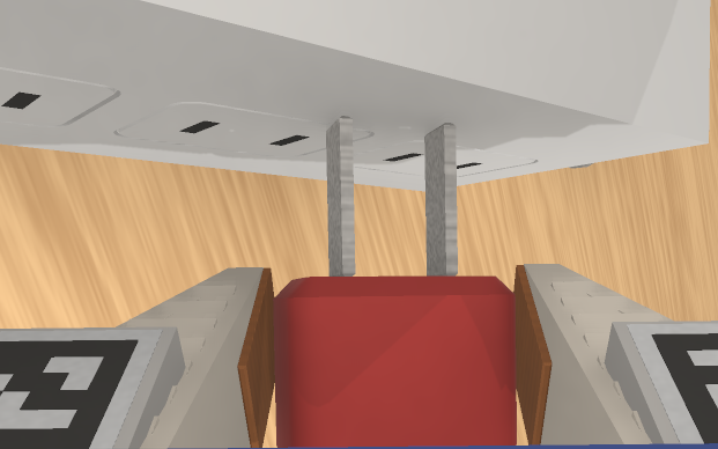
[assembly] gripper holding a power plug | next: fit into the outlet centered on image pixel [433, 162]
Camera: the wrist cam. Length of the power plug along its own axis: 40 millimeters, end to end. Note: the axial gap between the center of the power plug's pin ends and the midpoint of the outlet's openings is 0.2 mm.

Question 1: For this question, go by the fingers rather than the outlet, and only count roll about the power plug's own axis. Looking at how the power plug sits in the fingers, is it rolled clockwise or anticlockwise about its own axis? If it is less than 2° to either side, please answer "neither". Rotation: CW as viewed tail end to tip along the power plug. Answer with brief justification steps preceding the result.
Across its tip, its midline runs from (332, 121) to (445, 128)
Square in the fingers, that would run from (330, 126) to (449, 123)
So it's rolled about 19° clockwise
So: Clockwise

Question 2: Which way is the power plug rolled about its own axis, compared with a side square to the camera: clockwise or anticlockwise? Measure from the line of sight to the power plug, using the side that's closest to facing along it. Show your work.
Across its tip, its midline runs from (332, 121) to (445, 128)
Square to the camera, that would run from (330, 126) to (449, 123)
So it's rolled about 19° clockwise
So: Clockwise

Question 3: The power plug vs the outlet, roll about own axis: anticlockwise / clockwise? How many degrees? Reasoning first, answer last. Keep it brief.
Across its tip, its midline runs from (332, 121) to (445, 128)
Matched to the outlet, that would run from (342, 116) to (433, 133)
So it's rolled about 22° anticlockwise
So: Anticlockwise, 22°

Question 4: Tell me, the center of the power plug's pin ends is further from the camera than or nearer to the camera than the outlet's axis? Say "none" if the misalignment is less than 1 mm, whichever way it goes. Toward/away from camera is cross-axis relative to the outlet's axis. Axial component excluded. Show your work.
Tip at (390, 125), outlet at (433, 162)
Gap along the axis ≈ 0.2 mm
Pushed straight in, it lands at (390, 123)
Its miss has a component of 38.8 px nearer to the camera
Scale that way ≈ 1.49 px/mm
Offset = 38.8 / 1.49 = 26.0 mm
So: Nearer

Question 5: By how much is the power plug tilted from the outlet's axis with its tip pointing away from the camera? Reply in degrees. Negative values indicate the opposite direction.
+1

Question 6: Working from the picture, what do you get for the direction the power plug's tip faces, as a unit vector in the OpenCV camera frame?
[-0.02, -1.00, -0.04]
